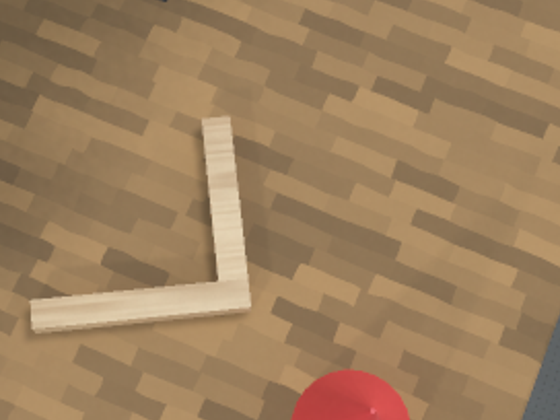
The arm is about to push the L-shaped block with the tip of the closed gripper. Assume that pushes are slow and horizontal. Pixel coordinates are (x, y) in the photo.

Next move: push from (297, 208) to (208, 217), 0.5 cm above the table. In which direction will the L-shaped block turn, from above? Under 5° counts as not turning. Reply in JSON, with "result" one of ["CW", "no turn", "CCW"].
{"result": "CCW"}
